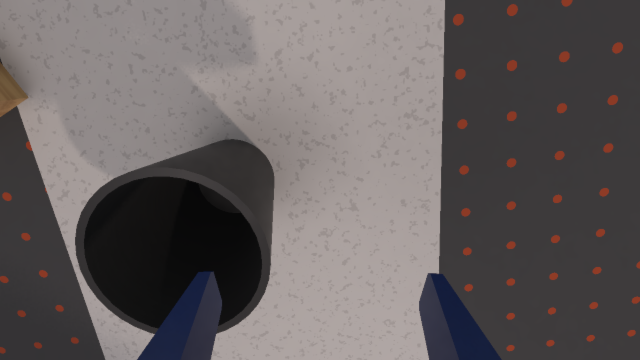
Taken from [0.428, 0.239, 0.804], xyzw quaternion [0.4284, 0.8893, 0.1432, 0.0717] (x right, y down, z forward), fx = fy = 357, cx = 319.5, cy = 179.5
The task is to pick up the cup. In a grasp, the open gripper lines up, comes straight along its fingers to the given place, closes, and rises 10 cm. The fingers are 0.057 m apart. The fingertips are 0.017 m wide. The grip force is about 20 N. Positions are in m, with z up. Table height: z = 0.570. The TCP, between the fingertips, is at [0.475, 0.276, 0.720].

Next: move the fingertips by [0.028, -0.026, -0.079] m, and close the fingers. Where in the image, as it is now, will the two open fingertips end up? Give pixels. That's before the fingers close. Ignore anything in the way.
[186, 201] and [302, 202]

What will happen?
It's held firmly, and lifts cleanly.

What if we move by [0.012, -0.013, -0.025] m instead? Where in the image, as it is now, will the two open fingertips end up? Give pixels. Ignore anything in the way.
[186, 245] and [351, 247]

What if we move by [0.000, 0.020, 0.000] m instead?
[276, 324] and [474, 325]

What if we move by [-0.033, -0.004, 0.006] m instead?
[274, 198] and [516, 199]

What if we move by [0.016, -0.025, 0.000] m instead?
[108, 277] and [315, 278]
